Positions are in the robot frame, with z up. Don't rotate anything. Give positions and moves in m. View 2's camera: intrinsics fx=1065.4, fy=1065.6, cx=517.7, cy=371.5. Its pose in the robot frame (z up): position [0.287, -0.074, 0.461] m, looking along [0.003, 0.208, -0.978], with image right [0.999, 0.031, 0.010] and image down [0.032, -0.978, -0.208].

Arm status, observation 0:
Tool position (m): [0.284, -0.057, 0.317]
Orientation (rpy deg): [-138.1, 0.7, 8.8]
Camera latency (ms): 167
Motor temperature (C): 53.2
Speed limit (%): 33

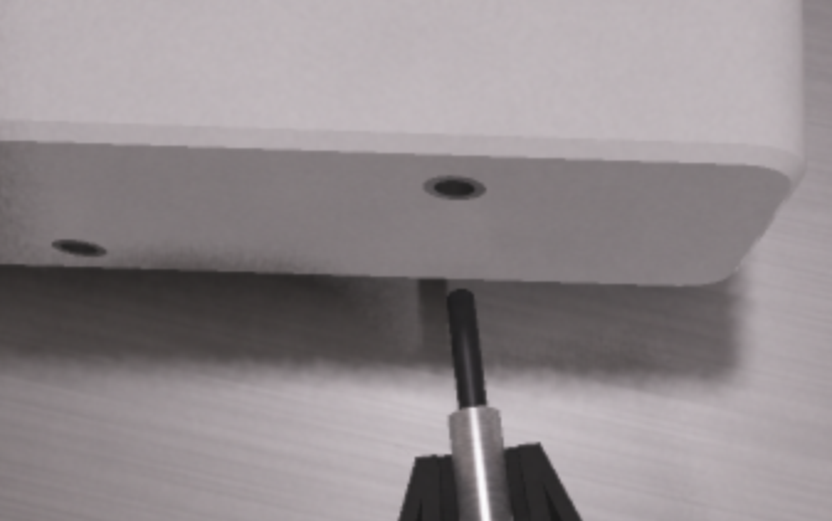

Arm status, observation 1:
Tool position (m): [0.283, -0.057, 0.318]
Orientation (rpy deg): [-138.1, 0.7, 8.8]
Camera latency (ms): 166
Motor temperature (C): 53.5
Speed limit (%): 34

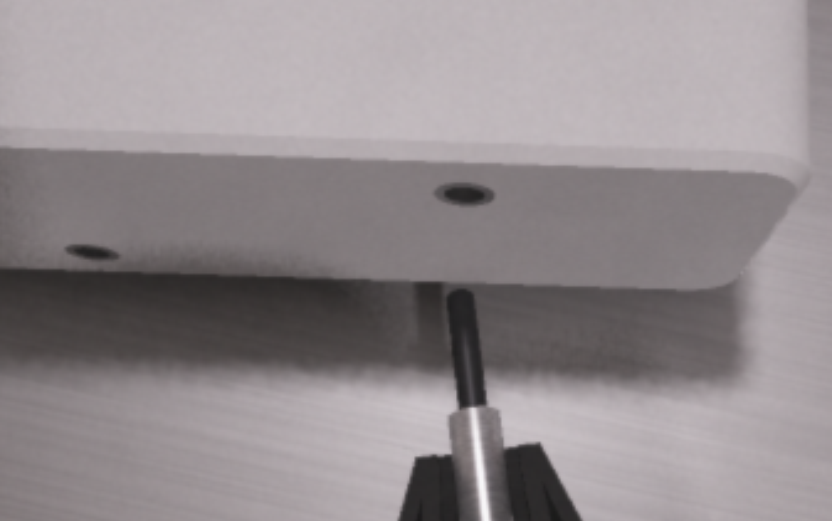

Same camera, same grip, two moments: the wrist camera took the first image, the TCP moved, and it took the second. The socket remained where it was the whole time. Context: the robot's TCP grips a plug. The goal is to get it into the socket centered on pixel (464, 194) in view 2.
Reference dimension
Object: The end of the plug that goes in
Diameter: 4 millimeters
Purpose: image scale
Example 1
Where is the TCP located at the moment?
[0.283, -0.057, 0.318]
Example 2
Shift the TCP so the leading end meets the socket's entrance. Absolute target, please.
[0.285, -0.055, 0.351]
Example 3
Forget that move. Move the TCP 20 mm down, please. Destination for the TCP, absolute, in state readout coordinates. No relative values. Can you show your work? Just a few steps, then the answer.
Now at [0.283, -0.057, 0.318]
Move by [0.000, 0.000, -0.020]
x: 0.283 + 0.000 = 0.283
y: -0.057 + 0.000 = -0.057
z: 0.318 - 0.020 = 0.298
Final answer: [0.283, -0.057, 0.298]
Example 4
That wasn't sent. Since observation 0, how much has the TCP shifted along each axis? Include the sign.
[-0.001, 0.000, 0.001]
